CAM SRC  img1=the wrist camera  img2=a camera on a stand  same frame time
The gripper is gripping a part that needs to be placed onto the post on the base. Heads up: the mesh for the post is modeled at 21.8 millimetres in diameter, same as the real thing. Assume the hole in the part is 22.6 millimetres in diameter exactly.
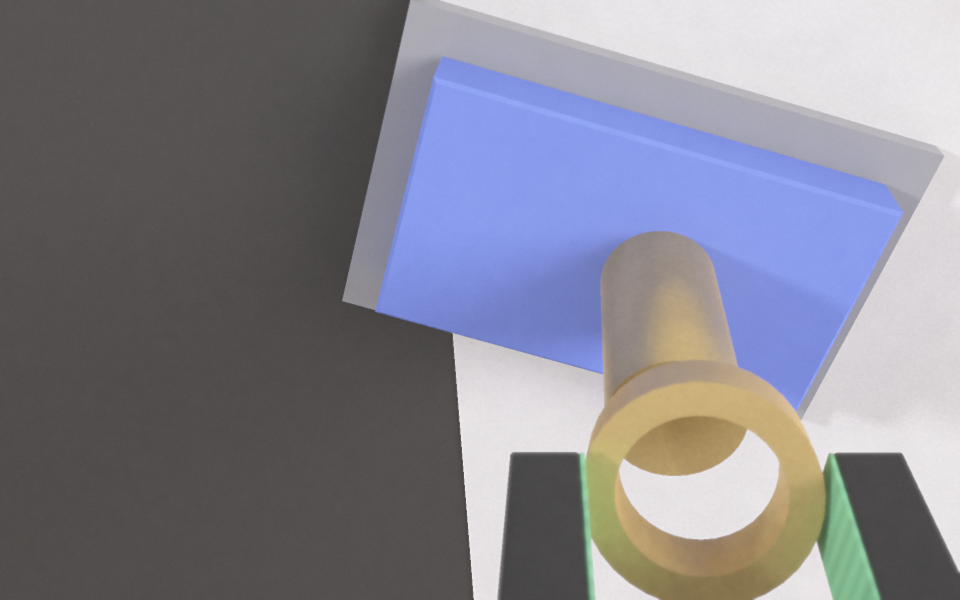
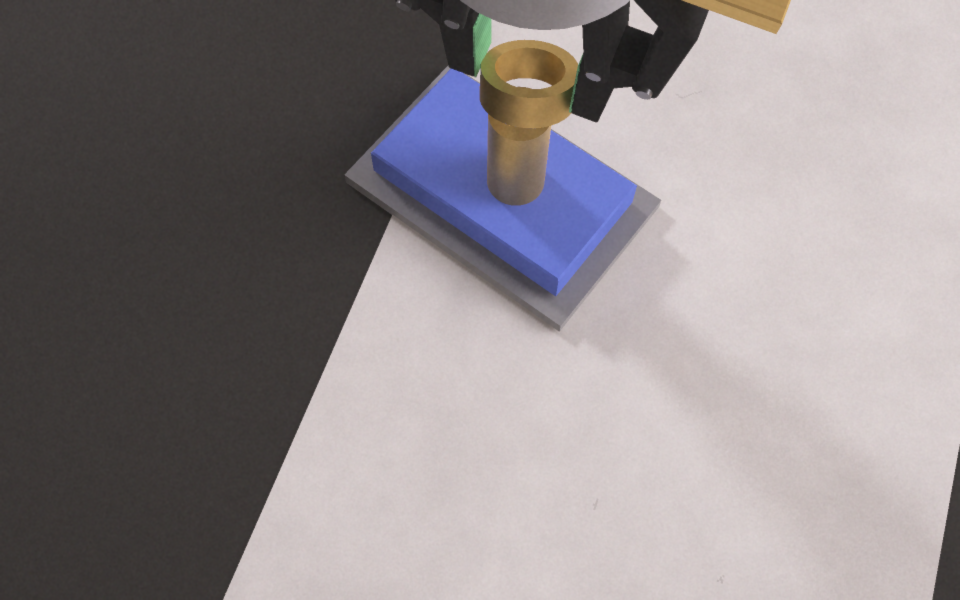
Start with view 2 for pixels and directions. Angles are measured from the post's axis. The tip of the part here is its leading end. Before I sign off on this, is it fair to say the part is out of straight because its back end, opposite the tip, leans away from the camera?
Yes
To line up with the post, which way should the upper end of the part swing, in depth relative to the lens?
Toward the lens
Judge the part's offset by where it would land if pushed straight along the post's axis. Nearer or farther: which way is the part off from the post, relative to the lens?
Nearer
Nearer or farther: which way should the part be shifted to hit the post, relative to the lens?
Farther
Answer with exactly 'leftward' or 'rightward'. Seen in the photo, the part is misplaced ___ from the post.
rightward
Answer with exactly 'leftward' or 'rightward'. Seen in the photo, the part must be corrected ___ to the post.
leftward
